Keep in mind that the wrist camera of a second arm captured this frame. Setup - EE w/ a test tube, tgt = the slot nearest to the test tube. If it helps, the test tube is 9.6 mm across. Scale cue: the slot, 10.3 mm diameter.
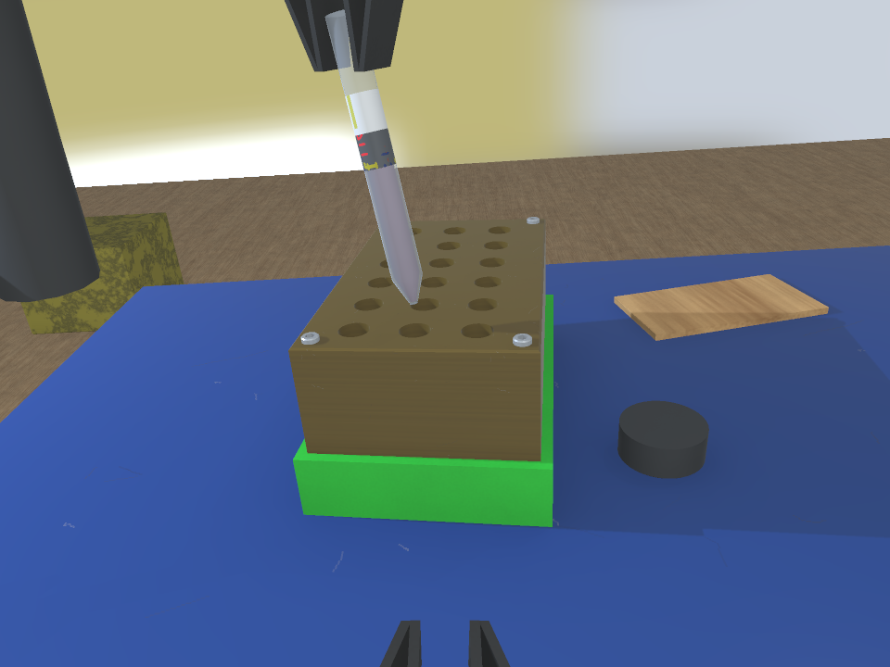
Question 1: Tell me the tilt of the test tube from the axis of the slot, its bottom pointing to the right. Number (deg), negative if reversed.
8

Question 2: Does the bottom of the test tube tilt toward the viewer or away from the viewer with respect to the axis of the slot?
Toward
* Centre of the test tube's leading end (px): (413, 303)
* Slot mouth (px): (414, 330)
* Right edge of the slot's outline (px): (431, 328)
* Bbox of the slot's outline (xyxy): [398, 323, 431, 337]
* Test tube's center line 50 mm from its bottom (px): (373, 140)
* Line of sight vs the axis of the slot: 64°
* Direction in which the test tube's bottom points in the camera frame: [0.22, 0.93, 0.29]
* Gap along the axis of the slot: 9.0 mm
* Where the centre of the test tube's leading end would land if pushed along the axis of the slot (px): (416, 329)
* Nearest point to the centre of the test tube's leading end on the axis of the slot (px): (412, 304)
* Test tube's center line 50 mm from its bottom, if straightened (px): (398, 139)
